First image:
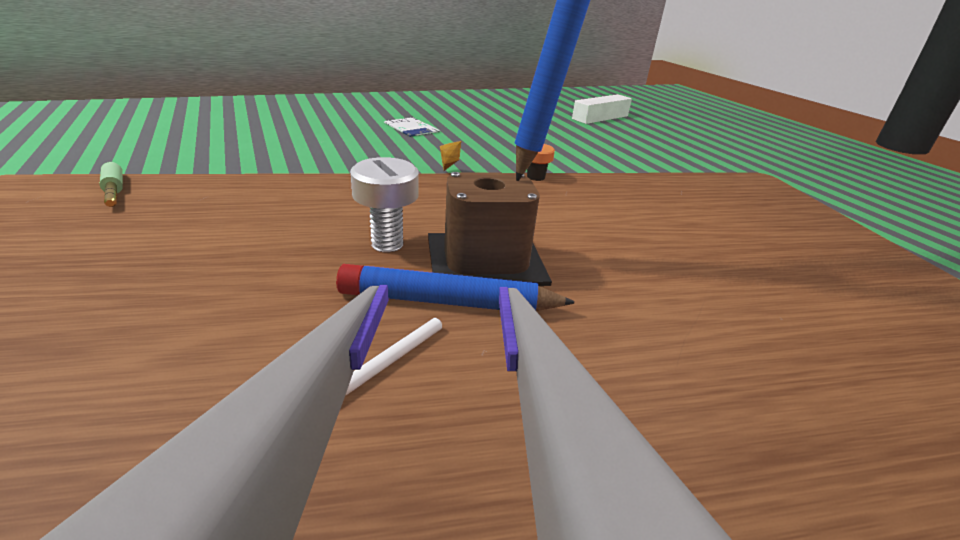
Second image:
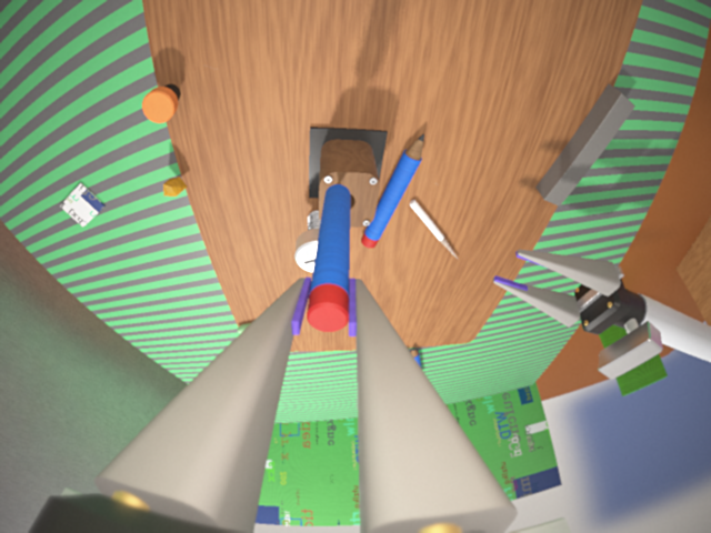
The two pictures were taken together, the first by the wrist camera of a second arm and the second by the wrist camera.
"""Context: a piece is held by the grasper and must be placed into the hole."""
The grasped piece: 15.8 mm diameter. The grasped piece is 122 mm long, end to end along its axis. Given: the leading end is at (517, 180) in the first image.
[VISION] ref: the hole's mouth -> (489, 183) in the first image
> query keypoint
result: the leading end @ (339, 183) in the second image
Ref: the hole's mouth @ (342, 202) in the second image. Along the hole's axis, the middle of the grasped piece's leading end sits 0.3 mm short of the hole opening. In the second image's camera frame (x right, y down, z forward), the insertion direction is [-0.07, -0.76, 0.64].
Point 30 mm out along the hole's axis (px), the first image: (494, 130)
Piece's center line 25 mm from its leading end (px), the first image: (530, 137)
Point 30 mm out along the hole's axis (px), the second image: (344, 232)
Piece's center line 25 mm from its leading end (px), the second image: (337, 199)
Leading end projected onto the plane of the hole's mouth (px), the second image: (339, 182)
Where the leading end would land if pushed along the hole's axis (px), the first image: (517, 181)

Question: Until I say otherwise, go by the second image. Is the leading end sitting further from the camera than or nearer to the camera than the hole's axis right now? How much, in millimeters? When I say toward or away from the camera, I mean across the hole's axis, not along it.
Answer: 17 mm nearer

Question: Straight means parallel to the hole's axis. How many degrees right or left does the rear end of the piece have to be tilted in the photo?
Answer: 3° right.

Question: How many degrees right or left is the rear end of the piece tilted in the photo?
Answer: 3° left.

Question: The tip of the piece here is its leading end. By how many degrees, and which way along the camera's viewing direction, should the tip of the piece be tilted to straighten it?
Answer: 12° toward the camera

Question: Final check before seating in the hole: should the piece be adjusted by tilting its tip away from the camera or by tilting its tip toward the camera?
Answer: It should be adjusted by tilting its tip 12° toward the camera.

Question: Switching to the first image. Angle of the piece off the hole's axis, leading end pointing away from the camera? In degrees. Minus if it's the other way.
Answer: -7

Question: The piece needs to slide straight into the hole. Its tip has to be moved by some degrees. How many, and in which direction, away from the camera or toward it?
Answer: 7 degrees, away from the camera.
